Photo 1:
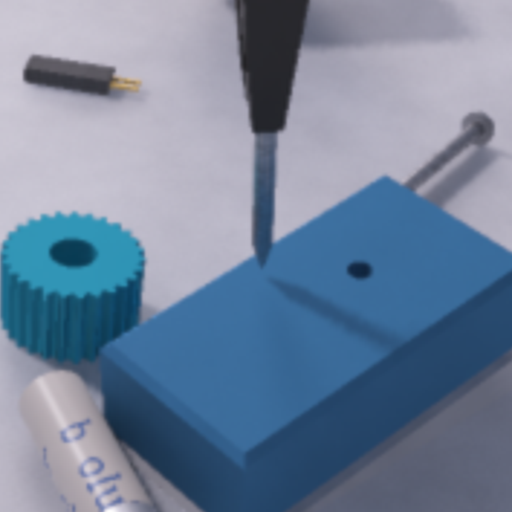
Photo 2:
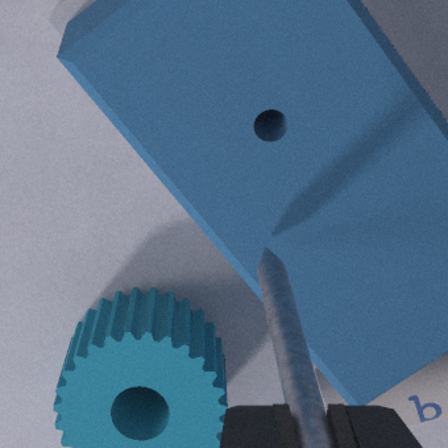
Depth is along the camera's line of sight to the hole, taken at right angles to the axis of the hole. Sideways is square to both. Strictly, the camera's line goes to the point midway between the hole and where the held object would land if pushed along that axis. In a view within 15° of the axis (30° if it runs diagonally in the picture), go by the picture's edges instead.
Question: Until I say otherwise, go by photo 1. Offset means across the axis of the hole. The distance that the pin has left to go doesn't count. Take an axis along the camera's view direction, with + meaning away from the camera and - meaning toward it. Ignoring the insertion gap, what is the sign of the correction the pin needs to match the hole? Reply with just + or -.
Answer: +
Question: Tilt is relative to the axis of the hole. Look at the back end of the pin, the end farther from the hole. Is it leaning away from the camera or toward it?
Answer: Away
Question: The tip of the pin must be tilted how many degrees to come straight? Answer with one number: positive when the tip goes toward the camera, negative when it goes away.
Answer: -2°
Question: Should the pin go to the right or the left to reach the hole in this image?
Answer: The right
